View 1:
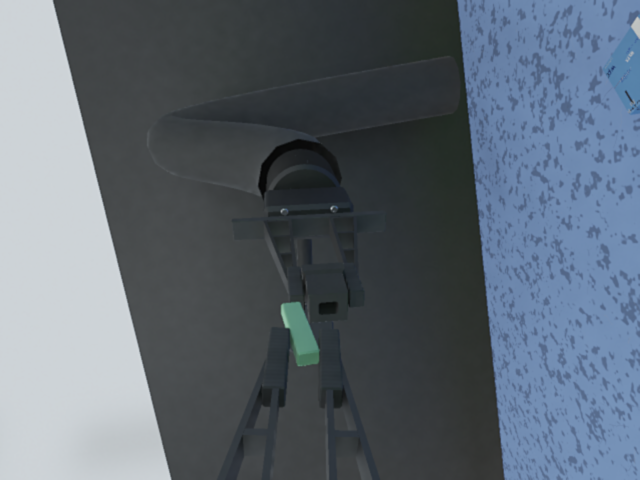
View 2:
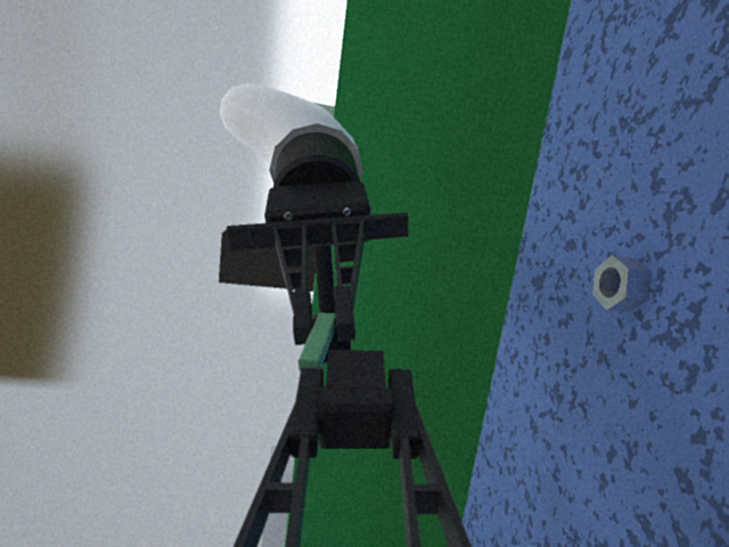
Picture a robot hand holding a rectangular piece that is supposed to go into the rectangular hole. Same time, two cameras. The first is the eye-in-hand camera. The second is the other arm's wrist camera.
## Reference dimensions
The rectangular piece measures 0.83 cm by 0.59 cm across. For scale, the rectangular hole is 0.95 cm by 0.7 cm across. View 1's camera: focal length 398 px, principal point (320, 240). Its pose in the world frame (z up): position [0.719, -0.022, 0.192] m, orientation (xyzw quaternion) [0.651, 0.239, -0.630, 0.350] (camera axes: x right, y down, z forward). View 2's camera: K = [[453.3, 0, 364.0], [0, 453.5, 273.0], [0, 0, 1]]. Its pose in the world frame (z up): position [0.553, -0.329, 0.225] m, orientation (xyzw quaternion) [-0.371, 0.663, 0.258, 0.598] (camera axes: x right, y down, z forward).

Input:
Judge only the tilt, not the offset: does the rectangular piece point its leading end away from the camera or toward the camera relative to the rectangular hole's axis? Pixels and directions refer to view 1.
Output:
away
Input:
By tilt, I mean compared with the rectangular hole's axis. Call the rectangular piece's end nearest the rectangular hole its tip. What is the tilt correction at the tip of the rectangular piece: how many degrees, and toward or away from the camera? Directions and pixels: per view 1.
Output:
4° toward the camera
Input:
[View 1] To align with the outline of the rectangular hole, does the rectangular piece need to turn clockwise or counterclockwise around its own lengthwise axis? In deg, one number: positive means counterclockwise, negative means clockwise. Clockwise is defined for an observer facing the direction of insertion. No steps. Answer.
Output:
3
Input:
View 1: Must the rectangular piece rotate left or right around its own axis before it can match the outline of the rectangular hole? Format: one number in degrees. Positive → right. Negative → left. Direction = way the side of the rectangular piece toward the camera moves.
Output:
-3
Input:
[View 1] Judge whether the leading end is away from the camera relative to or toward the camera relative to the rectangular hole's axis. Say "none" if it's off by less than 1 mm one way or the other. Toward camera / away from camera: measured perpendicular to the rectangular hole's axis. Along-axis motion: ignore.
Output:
toward
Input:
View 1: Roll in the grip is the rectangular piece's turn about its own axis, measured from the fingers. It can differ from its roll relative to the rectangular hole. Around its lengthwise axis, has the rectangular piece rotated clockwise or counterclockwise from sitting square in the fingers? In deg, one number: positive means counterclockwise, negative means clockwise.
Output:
1
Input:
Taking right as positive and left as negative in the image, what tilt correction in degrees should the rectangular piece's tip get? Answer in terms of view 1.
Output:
9°
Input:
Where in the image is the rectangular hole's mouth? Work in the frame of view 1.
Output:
(328, 308)
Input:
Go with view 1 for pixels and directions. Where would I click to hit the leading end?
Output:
(290, 308)
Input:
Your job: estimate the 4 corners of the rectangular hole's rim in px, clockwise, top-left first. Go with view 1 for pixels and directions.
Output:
(318, 302), (338, 301), (338, 313), (318, 315)
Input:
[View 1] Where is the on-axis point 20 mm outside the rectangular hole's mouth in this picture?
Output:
(334, 335)
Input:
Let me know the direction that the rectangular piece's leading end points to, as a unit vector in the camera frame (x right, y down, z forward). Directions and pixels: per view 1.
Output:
[-0.24, -0.34, 0.91]
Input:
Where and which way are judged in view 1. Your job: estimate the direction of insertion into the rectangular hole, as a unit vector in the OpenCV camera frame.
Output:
[-0.11, -0.43, 0.89]
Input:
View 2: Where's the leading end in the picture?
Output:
(308, 366)
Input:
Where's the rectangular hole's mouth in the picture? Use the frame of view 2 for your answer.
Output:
(355, 367)
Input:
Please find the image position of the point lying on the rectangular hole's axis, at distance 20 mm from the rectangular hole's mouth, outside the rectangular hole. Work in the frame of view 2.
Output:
(356, 332)
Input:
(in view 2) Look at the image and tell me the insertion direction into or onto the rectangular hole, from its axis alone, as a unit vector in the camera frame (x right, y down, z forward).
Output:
[0.01, 0.50, -0.87]
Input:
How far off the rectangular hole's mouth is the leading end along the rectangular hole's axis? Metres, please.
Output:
0.010 m
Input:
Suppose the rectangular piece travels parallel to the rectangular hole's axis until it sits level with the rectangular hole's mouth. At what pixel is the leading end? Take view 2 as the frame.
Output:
(305, 385)
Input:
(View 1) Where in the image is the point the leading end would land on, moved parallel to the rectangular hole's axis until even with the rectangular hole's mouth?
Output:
(289, 295)
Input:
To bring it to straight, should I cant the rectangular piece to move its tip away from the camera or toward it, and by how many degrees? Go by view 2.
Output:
Tip away from the camera, 4°
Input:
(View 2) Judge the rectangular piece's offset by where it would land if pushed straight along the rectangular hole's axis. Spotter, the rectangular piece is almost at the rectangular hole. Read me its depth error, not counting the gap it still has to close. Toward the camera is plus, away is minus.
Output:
-10 mm
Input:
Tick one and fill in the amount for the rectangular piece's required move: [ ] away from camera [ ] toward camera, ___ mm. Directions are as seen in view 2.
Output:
Toward camera, 10 mm
